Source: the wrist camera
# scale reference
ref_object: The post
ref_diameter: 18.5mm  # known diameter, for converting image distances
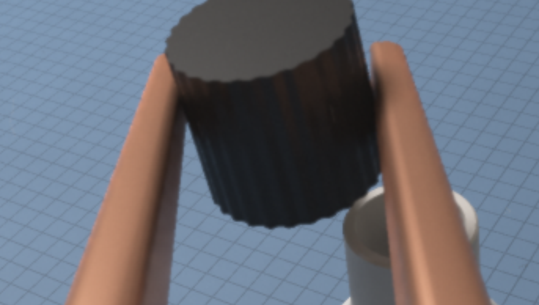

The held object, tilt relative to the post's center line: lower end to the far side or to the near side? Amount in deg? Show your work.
Lower end at (297, 168)
20 mm back along its center line: (263, 43)
If it were straight, that would be at (279, 40)
The difference has a component of 0.2 px to the near side
At about 4.05 px/mm, that's 0.2 / 4.05 = 0.0 mm
Its rear end leans asin(0.0 / 20) = 0° that way
Answer: 0 degrees
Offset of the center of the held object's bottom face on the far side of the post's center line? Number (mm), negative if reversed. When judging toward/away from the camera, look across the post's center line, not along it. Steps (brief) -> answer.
Lower end at (297, 168), post at (409, 222)
Gap along the axis ≈ 10.1 mm
Pushed straight on, it lands at (305, 226)
Its miss has a component of 5.6 px to the far side
Scale that way ≈ 4.73 px/mm
Offset = 5.6 / 4.73 = 1.2 mm
Answer: 1.2
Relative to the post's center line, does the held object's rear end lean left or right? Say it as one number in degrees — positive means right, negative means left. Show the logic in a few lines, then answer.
Lower end at (297, 168)
20 mm back along its center line: (263, 43)
If it were straight, that would be at (279, 40)
The difference has a component of 17.0 px left
At about 7.94 px/mm, that's 17.0 / 7.94 = 2.1 mm
Its rear end leans asin(2.1 / 20) = 6° that way, so its lower end points right
Answer: -6
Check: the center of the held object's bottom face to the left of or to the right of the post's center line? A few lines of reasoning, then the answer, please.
Lower end at (297, 168), post at (409, 222)
Gap along the axis ≈ 10.1 mm
Pushed straight on, it lands at (305, 226)
Its miss has a component of 104.4 px left
Scale that way ≈ 7.28 px/mm
Offset = 104.4 / 7.28 = 14.3 mm
Answer: left
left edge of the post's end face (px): (342, 228)
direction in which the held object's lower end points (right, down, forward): [0.24, 0.84, 0.49]
